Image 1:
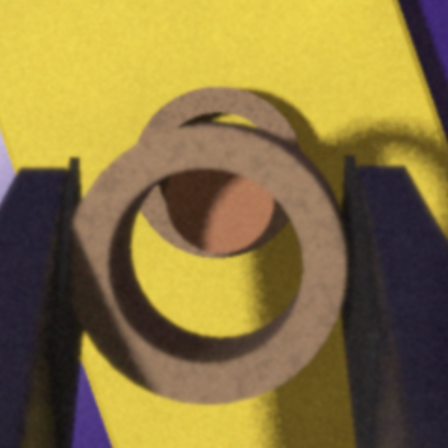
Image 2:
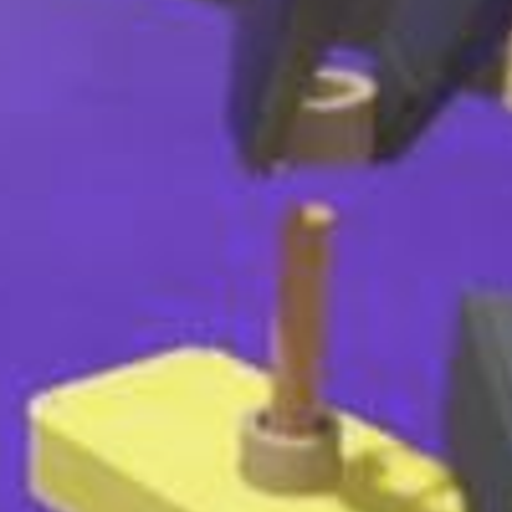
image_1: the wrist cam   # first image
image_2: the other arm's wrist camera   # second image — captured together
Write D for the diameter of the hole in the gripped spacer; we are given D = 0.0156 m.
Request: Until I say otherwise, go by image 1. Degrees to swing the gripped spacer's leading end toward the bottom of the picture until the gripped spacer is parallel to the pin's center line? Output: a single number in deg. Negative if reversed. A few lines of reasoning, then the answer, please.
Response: Leading end at (220, 248)
10 mm back along its center line: (208, 262)
If it were straight, that would be at (220, 261)
The difference has a component of 1.2 px toward the bottom of the picture
At about 12.33 px/mm, that's 1.2 / 12.33 = 0.1 mm
Its tail end leans asin(0.1 / 10) = 1° that way, so its leading end points toward the top of the picture
Answer: +1
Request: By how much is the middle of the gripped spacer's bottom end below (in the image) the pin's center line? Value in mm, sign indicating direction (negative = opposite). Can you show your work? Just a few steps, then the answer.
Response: Leading end at (220, 248), pin at (219, 199)
Gap along the axis ≈ 14.2 mm
Pushed straight on, it lands at (219, 232)
Its miss has a component of 33.4 px toward the bottom of the picture
Scale that way ≈ 10.27 px/mm
Offset = 33.4 / 10.27 = 3.3 mm
Answer: +3.3
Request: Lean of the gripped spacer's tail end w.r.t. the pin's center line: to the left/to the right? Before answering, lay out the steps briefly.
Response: Leading end at (220, 248)
10 mm back along its center line: (208, 262)
If it were straight, that would be at (220, 261)
The difference has a component of 12.8 px to the left
At about 12.36 px/mm, that's 12.8 / 12.36 = 1.0 mm
Its tail end leans asin(1.0 / 10) = 6° that way, so its leading end points to the right
Answer: Left
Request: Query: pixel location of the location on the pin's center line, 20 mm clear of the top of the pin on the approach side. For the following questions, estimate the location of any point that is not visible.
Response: (220, 216)
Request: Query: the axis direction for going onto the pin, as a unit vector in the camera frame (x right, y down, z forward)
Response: [0.02, -0.03, 1.00]
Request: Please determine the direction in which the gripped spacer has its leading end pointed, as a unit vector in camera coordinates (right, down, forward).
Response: [0.12, -0.04, 0.99]
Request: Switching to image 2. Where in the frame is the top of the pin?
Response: (305, 213)
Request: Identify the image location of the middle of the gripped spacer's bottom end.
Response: (316, 150)
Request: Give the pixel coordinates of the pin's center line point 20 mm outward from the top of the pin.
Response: (311, 117)
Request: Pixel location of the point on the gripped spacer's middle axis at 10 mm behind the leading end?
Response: (315, 101)
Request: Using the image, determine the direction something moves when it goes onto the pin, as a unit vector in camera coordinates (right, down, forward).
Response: [-0.01, 0.93, 0.36]
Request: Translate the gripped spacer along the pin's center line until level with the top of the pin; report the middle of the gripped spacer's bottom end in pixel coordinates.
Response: (312, 218)
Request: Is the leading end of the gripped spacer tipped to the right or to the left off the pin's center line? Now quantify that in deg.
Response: 5° right
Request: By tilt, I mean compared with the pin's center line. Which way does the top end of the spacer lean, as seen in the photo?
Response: Left
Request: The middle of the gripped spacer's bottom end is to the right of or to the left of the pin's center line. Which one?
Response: Right
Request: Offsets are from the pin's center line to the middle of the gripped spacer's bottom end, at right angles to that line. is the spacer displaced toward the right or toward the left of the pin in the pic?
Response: toward the right
